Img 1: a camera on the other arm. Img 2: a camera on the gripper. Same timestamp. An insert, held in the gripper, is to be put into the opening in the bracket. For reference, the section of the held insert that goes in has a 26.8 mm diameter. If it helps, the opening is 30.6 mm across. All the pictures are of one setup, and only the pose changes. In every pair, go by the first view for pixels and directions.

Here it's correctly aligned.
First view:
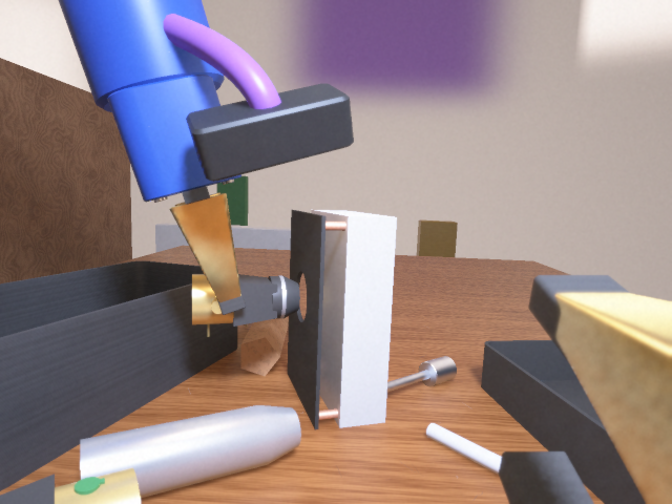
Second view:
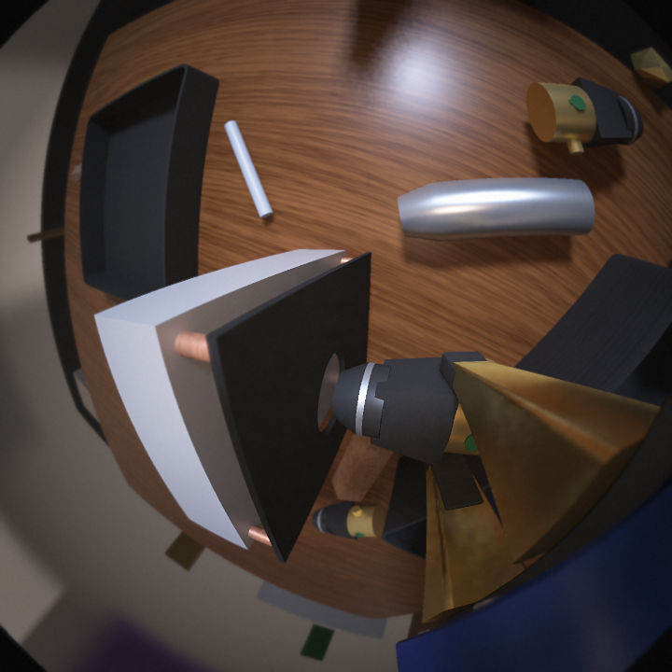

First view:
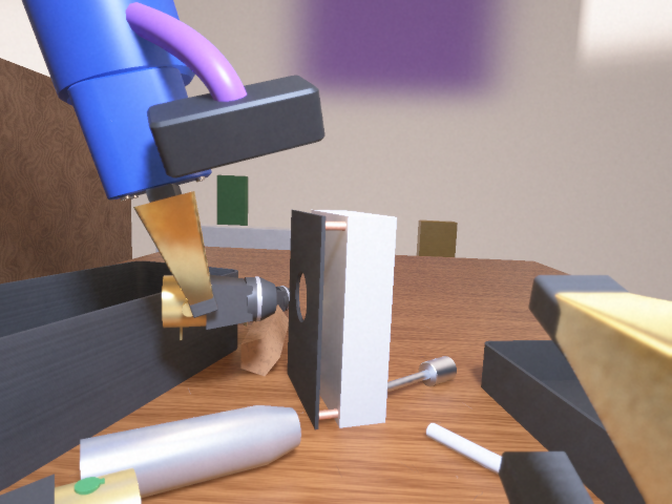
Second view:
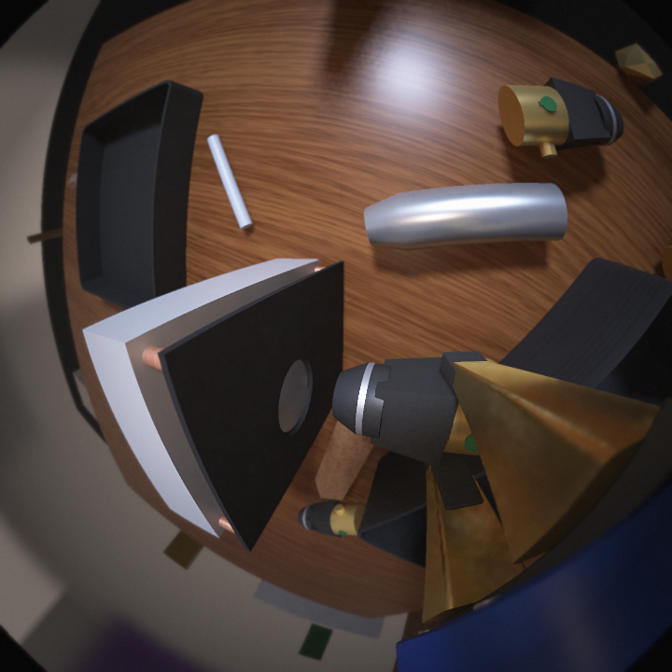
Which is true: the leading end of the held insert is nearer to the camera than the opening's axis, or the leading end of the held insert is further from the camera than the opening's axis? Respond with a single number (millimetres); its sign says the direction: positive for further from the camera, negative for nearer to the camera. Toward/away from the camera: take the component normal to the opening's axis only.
-5.7
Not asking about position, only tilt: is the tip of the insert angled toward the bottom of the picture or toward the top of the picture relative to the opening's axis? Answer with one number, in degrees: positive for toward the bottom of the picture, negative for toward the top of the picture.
0.1
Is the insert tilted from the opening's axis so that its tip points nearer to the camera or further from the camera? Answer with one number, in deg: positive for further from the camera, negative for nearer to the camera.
0.0
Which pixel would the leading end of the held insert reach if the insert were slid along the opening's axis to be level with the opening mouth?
(302, 297)
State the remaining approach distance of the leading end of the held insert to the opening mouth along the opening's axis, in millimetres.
18.0 mm

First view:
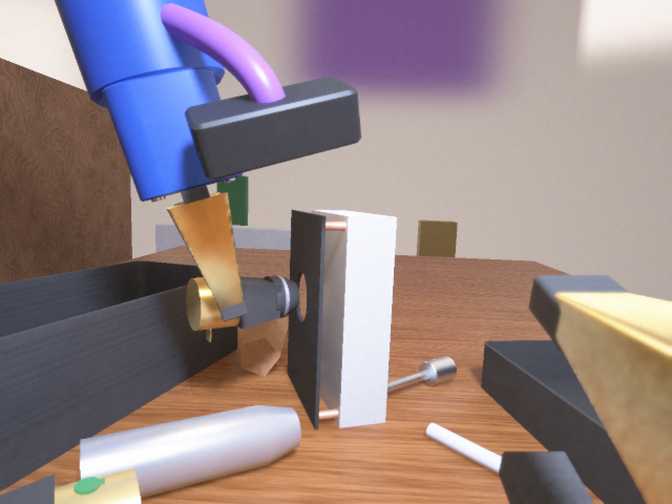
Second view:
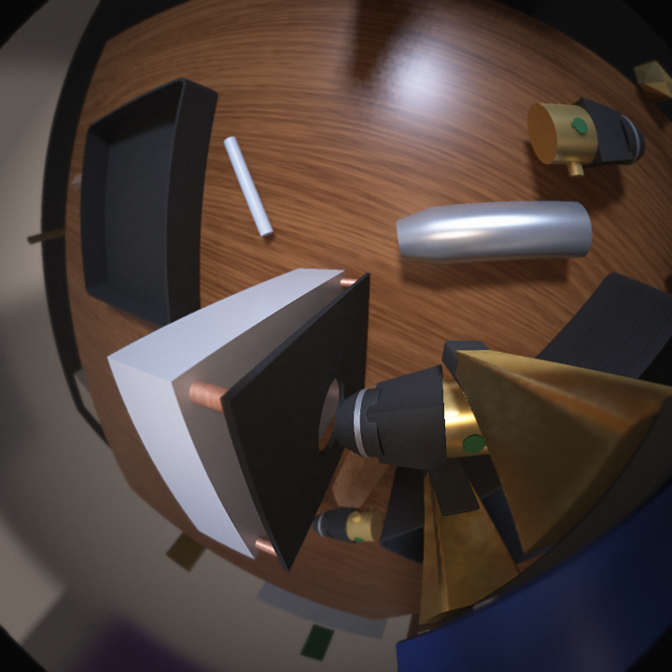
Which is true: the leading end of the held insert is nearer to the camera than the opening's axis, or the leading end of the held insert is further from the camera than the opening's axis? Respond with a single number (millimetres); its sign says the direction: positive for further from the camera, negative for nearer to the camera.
2.9
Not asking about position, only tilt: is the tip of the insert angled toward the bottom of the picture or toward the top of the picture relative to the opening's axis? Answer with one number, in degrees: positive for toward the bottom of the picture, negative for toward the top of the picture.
-3.1
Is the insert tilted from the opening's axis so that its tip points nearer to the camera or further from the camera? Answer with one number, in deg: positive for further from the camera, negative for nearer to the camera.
16.0
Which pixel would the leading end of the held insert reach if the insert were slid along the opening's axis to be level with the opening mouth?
(300, 295)
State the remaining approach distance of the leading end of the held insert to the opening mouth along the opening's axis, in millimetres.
4.5 mm
